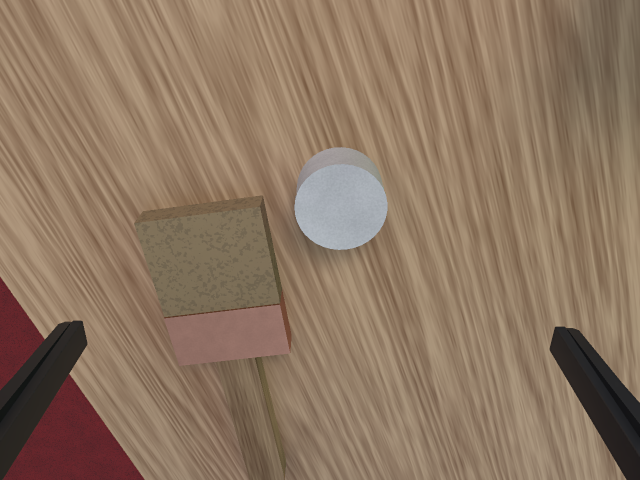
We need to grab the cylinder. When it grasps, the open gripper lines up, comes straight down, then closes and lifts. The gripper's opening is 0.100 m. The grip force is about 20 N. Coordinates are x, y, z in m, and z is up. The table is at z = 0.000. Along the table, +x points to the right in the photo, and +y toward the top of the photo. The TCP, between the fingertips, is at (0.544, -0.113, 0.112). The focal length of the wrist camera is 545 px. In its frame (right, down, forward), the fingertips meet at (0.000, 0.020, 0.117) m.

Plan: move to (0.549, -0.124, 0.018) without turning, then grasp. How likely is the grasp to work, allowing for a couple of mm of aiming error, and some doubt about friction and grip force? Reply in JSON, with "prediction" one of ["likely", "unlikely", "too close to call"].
{"prediction": "likely"}

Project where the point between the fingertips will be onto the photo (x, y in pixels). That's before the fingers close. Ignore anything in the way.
(335, 209)

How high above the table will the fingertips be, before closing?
0.018 m
